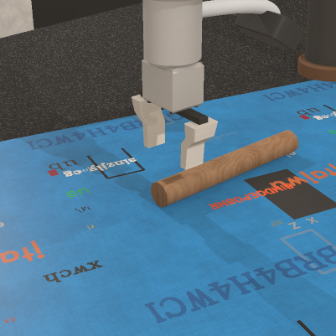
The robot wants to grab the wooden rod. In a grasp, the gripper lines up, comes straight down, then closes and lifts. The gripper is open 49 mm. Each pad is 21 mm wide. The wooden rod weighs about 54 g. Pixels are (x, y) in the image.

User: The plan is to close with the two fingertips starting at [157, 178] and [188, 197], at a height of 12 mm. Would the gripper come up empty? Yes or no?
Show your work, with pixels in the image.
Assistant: Way in: clear.
The fingers overlap it by 13 mm from their tips.
Width at the pads: 25 mm
Once gripped, the pads press on it head-on.
Weight: about 54 g
Center of mass: [229, 165], 74 mm horizontally from the middle of where it's gripped
The pads can hold that.
Answer: No
